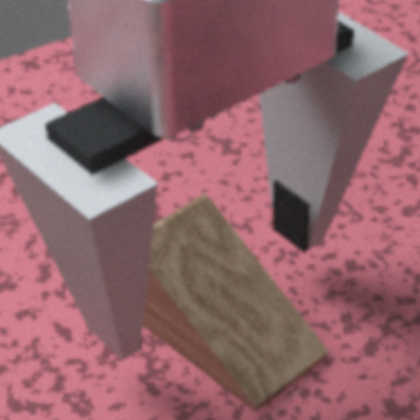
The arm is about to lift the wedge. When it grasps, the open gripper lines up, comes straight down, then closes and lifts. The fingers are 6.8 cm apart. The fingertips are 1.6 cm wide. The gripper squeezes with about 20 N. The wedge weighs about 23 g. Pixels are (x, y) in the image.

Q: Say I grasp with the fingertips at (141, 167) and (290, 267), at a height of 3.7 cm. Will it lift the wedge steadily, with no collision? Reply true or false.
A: false
